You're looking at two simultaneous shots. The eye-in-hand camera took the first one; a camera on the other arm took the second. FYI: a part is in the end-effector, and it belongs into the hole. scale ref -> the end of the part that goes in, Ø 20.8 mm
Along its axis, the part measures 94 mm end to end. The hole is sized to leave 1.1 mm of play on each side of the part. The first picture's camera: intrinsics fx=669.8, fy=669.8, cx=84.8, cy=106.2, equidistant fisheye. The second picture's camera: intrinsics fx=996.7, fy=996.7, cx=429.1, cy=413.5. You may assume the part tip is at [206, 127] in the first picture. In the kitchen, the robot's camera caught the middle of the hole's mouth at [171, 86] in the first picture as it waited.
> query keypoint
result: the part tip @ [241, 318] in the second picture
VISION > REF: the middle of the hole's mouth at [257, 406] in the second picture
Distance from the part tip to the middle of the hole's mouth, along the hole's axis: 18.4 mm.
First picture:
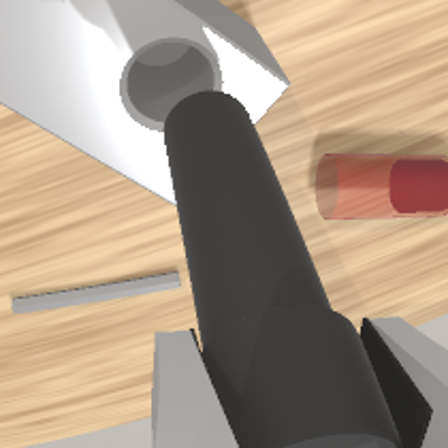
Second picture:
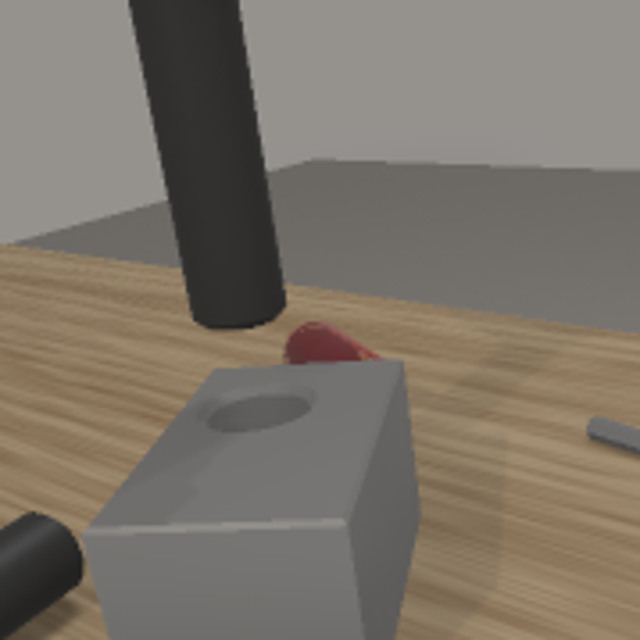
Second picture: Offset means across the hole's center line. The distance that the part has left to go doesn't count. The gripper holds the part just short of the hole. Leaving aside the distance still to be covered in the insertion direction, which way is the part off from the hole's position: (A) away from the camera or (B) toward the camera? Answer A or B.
A

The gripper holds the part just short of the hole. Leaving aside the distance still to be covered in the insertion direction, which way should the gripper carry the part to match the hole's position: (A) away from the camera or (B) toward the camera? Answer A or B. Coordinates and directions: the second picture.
B

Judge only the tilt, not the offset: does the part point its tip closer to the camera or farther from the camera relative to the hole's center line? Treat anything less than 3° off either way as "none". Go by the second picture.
none
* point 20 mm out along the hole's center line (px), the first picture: [181, 123]
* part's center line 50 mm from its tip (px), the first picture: [249, 266]
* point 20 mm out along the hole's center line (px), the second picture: [242, 320]
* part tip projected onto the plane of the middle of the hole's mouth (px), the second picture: [255, 395]
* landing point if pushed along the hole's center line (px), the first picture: [195, 92]
